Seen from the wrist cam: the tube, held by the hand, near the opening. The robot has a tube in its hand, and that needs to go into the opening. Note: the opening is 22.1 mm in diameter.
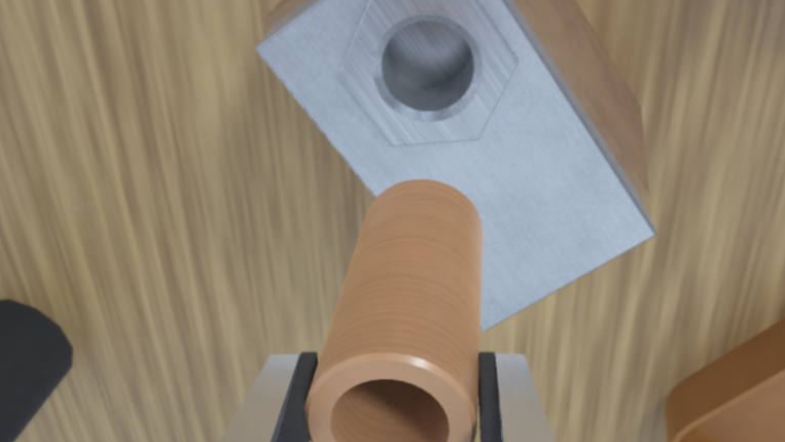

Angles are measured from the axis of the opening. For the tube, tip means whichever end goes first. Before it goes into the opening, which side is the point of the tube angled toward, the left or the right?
It's angled toward the right.

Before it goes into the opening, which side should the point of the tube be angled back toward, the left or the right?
It should be angled back toward the left.

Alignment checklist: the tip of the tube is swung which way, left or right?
right

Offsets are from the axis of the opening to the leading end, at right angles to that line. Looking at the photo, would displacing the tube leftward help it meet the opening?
Yes

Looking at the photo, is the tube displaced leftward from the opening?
No

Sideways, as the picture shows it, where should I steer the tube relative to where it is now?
Further left

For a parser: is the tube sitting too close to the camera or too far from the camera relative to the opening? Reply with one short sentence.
It is too far from the camera.

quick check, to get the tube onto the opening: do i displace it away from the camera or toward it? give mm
toward the camera, 12.8 mm

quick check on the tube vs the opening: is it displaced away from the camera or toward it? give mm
away from the camera, 12.8 mm
